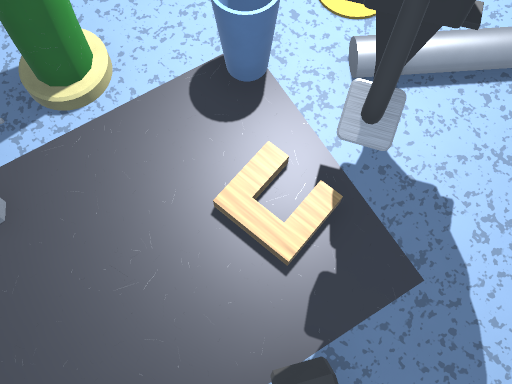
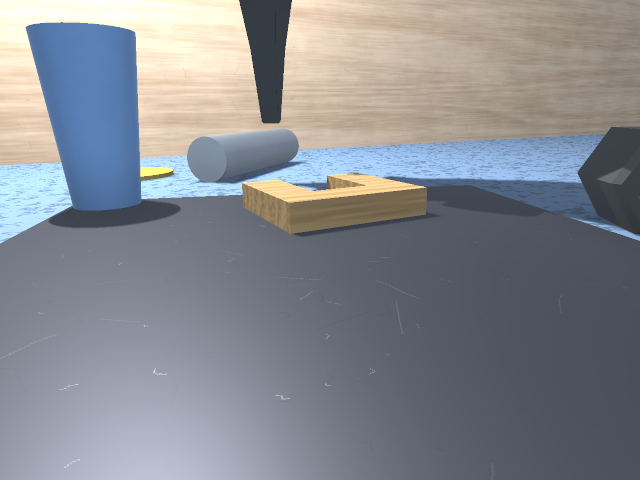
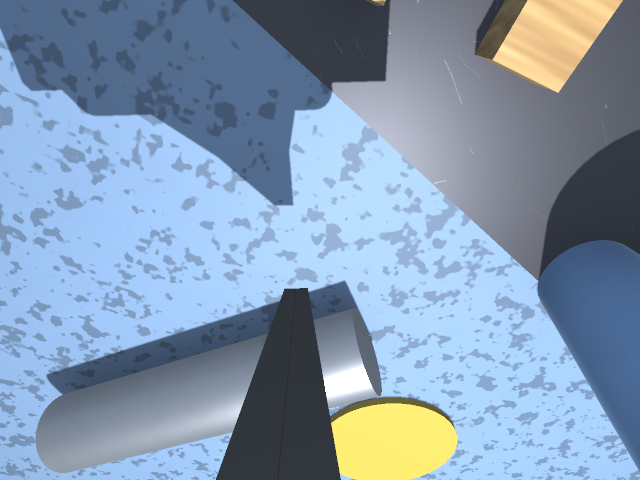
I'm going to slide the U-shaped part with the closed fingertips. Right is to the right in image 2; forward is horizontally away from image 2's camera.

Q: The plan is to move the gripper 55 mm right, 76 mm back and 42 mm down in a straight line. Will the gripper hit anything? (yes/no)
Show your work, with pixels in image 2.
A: Path of the gripper's tip: [271, 123] to [339, 184]
Height above the table: 51 mm to 10 mm
After 87 mm, a finger hits the U-shaped part at [332, 175].
Answer: yes
